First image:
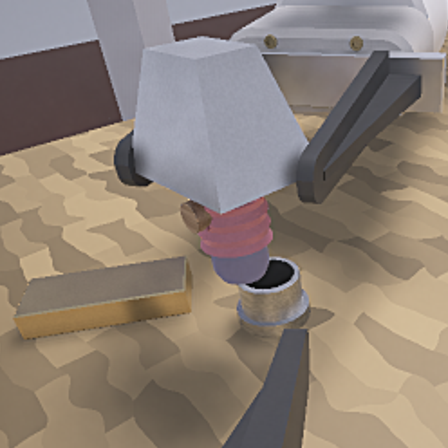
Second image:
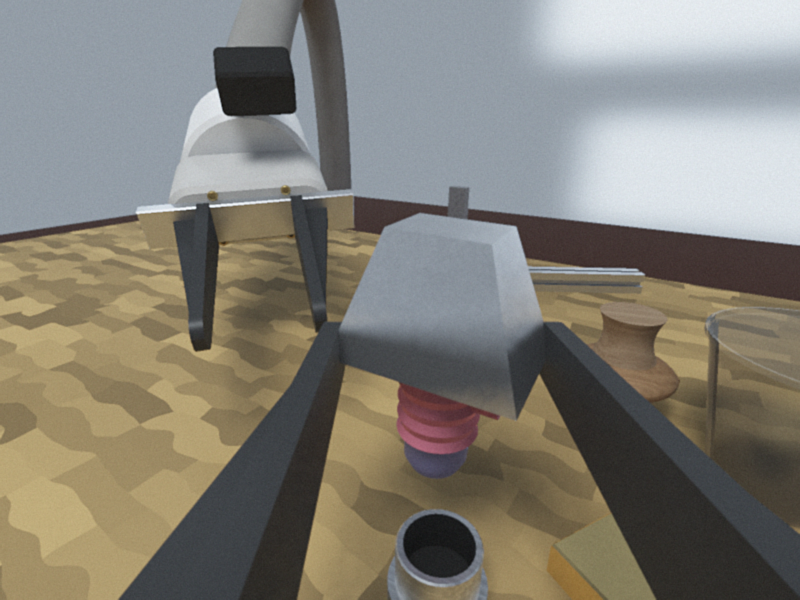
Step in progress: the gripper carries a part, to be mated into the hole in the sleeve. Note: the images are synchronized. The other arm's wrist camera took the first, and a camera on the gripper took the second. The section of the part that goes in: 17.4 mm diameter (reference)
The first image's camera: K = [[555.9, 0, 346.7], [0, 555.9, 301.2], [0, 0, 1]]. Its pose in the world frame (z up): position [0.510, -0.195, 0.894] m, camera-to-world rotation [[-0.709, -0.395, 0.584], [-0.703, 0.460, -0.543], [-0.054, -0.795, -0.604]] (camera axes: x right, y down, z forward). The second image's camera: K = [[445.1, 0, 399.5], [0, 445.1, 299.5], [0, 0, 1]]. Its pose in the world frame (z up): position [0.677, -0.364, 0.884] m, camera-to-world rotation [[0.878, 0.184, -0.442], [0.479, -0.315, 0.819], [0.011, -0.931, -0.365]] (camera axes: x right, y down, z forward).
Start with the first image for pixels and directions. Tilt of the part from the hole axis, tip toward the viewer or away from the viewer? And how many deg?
Toward, 2°
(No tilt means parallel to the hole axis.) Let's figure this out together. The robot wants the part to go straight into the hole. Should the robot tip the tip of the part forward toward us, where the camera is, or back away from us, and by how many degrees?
Back away from us, 2 degrees.
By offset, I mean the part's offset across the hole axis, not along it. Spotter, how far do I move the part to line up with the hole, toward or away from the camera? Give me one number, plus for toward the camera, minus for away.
-14.9 mm
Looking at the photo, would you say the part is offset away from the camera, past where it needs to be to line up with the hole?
No
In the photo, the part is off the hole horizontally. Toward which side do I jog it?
The right side
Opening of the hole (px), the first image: x=268, y=273
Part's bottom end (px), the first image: x=243, y=272
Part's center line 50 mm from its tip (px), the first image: x=211, y=112
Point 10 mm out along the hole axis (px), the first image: x=263, y=249
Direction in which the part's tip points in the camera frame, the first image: [0.06, 0.82, 0.58]
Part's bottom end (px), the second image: x=434, y=459
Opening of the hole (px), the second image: x=439, y=543
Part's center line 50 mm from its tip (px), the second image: x=446, y=293
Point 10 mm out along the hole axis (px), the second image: x=441, y=513
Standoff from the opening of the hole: 11.8 mm
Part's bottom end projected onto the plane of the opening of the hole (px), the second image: x=433, y=492
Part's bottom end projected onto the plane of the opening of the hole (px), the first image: x=249, y=302
